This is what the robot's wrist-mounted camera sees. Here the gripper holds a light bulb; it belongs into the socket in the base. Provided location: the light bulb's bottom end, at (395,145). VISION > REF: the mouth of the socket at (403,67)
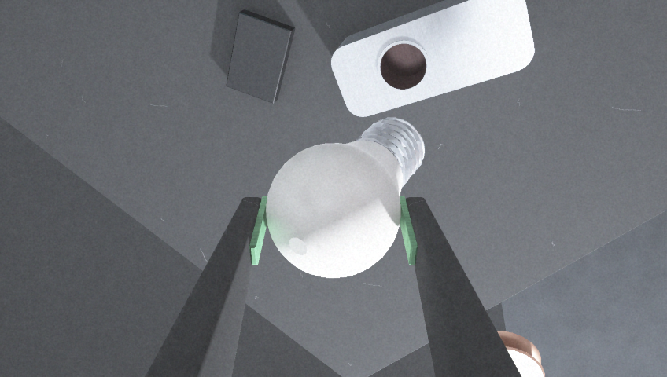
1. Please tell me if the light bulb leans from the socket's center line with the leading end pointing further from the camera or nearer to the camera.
nearer

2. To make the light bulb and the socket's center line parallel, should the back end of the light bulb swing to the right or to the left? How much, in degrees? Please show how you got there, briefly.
Leading end at (395,145)
50 mm back along its center line: (338,204)
If it were straight, that would be at (383,211)
The difference has a component of 45.8 px to the left
At about 3.11 px/mm, that's 45.8 / 3.11 = 14.7 mm
Its back end leans asin(14.7 / 50) = 17° that way, so its leading end points to the right
Answer: right, 17°

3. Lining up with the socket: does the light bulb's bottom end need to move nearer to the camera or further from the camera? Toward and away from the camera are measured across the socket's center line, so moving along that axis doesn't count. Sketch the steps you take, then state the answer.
Leading end at (395,145), socket at (403,67)
Gap along the axis ≈ 92.5 mm
Pushed straight in, it lands at (408,79)
Its miss has a component of 11.0 px further from the camera
Scale that way ≈ 1.73 px/mm
Offset = 11.0 / 1.73 = 6.4 mm
Answer: nearer
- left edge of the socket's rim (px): (380,63)
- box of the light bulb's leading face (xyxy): [369, 118, 423, 171]
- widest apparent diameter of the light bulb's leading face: 57 px
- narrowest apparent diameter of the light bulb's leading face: 49 px
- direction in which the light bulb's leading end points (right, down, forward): [0.48, -0.46, 0.75]
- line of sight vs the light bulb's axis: 32°
